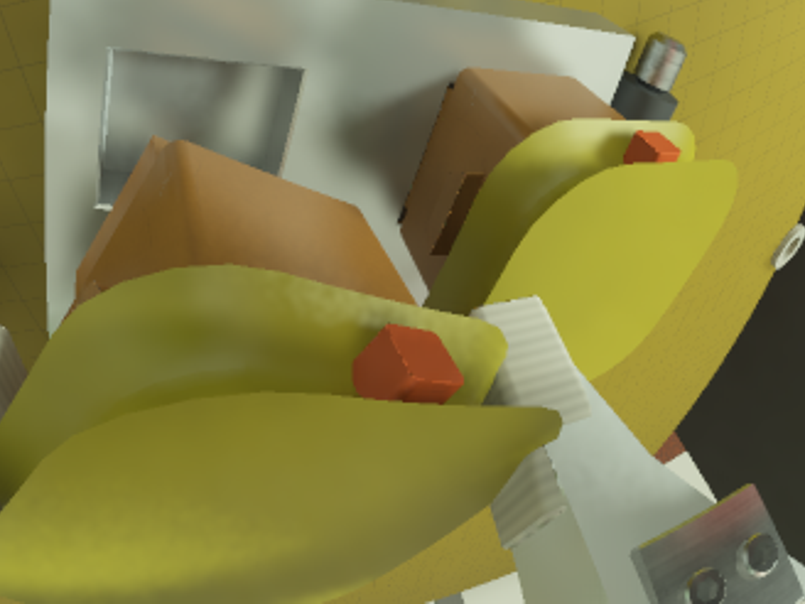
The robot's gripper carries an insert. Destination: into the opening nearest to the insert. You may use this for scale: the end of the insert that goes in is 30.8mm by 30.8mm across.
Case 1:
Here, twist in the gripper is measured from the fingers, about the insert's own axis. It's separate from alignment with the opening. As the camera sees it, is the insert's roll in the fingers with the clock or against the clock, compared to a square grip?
with the clock
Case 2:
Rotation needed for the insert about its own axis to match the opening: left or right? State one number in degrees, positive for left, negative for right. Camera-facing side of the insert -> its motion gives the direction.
20
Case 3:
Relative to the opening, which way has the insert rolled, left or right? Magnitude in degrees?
20° right
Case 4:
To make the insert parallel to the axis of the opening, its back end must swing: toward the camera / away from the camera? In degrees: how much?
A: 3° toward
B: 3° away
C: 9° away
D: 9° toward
B
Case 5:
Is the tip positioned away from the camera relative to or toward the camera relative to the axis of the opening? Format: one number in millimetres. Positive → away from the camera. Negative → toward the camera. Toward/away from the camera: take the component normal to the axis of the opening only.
7.4
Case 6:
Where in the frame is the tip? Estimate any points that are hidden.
[193, 232]
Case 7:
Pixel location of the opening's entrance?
[195, 144]
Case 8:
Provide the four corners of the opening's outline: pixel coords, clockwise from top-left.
[109, 50], [304, 71], [267, 219], [98, 206]
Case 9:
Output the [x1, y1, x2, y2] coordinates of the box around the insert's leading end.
[82, 135, 308, 308]
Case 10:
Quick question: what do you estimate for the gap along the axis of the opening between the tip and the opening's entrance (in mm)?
16.6
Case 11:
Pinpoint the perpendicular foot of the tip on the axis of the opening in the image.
[200, 199]
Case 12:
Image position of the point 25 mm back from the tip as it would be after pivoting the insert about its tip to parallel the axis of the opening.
[201, 348]
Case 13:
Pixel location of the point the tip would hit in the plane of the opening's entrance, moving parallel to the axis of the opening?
[190, 176]
